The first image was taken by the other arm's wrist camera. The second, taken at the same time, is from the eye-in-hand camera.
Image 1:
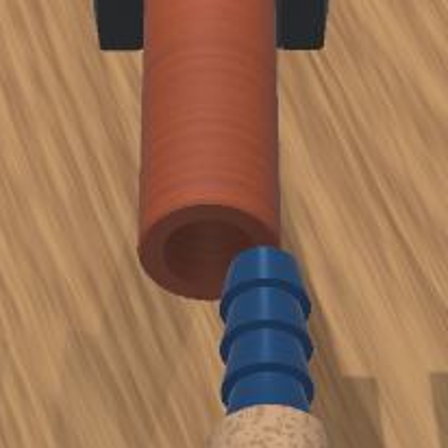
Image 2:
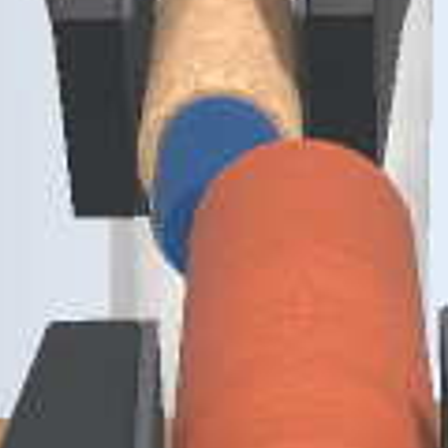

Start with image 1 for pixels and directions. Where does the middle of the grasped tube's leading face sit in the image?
x=209, y=253

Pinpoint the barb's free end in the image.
x=264, y=271

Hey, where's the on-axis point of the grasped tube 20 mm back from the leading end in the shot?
x=209, y=92

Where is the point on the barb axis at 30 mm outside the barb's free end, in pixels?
x=257, y=27

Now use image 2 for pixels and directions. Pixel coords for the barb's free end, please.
x=217, y=236

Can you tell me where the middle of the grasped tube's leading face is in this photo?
x=302, y=247

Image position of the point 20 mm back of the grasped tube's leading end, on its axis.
x=304, y=362

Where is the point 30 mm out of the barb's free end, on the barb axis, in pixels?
x=211, y=400

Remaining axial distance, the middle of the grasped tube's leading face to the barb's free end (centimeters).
0.22 cm

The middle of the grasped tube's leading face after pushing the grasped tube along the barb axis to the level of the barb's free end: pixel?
x=301, y=237

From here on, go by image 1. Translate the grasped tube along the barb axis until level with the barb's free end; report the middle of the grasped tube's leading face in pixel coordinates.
x=209, y=273

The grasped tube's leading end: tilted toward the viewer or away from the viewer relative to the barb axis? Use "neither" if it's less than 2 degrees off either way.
neither

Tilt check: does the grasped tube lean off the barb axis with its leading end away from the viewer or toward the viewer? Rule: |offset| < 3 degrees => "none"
none

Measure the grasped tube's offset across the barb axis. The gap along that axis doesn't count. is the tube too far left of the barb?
yes

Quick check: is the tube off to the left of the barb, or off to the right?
It's off to the left.
